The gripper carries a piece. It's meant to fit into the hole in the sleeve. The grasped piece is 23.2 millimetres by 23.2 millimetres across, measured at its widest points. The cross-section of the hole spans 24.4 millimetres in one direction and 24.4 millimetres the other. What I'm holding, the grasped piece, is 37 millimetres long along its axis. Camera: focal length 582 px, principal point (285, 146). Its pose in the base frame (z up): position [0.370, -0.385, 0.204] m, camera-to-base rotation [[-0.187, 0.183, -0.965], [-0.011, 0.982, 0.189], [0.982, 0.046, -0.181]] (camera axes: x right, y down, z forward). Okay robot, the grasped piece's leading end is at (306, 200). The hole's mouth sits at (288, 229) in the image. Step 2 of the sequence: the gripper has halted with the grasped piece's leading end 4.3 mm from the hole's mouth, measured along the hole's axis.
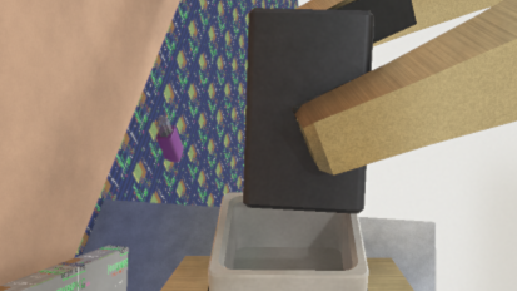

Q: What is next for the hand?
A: Swing the piece's back end 21 degrees toward the viewer, pivoting on its tip. Roll it 6 degrees anticlockwise, as seen from its back end. Move the piece 3.5 mm to the left and 4.5 mm toward the viewer. Then slide it straight in.
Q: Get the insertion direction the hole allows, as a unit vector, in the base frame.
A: [-0.26, 0.96, -0.04]
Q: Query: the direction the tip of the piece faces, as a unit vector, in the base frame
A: [0.09, 1.00, -0.01]
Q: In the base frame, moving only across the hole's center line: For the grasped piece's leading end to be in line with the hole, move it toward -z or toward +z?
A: -z
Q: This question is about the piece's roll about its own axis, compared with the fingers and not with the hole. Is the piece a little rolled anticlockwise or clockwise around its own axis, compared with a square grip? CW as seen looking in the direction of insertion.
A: clockwise
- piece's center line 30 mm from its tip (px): (312, 53)
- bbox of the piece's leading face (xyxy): [246, 188, 359, 214]
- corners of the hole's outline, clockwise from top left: (234, 197), (343, 198), (354, 267), (222, 266)
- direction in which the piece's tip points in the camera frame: [-0.04, 0.99, 0.10]
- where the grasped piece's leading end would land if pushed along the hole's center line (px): (305, 217)
